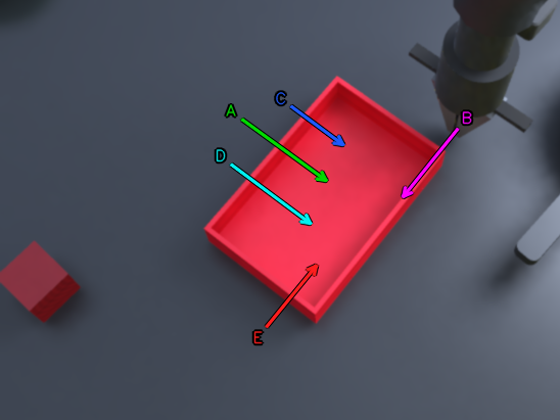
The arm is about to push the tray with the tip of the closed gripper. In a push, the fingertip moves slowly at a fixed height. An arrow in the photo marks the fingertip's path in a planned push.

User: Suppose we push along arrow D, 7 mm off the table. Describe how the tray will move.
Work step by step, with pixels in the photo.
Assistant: The push goes from (231, 164) to (310, 223).
In the photo, it goes mostly right.
The center of mass is at (326, 198).
The push's line passes below the center of mass.
Pushing right, below the center of mass, turns it counterclockwise.
Answer: It slides, and turns counterclockwise by about 20° (seen from above).
